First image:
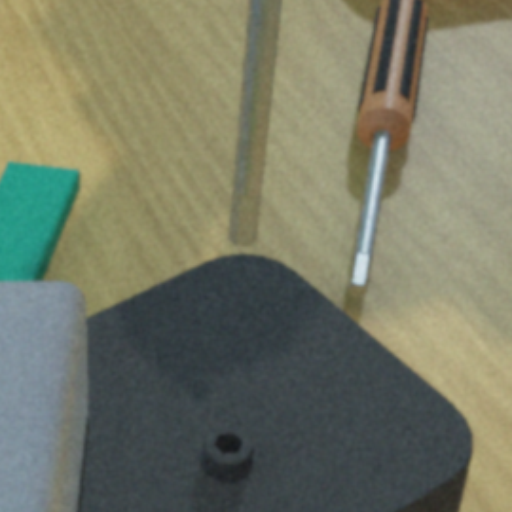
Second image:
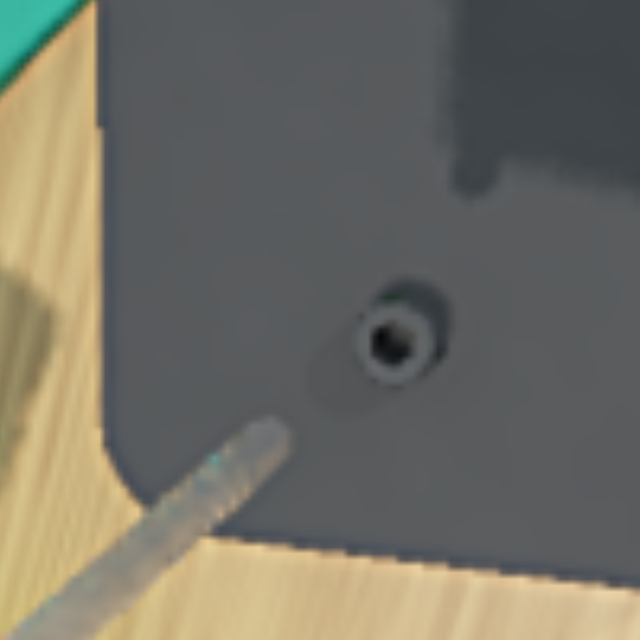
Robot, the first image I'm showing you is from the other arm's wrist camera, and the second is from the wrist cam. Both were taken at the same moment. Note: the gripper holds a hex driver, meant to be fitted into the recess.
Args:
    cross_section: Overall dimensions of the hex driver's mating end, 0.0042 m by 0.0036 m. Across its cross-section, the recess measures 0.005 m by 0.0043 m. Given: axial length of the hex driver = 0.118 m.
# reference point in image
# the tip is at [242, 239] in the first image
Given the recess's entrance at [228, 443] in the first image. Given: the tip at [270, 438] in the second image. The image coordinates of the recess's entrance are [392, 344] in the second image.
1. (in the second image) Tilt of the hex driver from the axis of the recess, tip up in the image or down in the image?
up
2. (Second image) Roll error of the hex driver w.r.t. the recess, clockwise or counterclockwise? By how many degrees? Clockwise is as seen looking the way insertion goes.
clockwise, 2°
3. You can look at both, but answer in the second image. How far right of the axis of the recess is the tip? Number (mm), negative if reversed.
2.1
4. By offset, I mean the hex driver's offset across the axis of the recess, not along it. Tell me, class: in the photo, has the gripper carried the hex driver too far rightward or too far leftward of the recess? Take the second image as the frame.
It has carried it too far rightward.
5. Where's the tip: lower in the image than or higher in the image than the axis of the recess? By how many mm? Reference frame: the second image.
higher, 1.3 mm
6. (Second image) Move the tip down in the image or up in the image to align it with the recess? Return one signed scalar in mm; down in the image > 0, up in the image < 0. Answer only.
1.3
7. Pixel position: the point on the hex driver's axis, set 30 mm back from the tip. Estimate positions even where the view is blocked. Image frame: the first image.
[259, 65]
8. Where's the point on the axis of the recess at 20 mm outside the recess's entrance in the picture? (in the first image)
[232, 356]
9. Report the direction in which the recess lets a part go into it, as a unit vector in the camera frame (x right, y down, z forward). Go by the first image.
[0.02, 0.74, 0.68]
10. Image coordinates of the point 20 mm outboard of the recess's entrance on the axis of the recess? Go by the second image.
[328, 391]
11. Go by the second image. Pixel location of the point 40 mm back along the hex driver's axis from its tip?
[81, 609]
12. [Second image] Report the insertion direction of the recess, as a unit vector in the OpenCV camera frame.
[0.43, -0.31, 0.85]
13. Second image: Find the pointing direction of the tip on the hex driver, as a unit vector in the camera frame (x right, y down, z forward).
[0.42, -0.35, 0.84]
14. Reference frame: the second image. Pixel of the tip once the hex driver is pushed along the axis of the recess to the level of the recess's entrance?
[414, 333]
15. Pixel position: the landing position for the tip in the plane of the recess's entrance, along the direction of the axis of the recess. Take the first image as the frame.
[233, 433]
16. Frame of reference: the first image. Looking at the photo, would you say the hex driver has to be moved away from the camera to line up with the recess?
No
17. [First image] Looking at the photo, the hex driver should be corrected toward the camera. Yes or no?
Yes
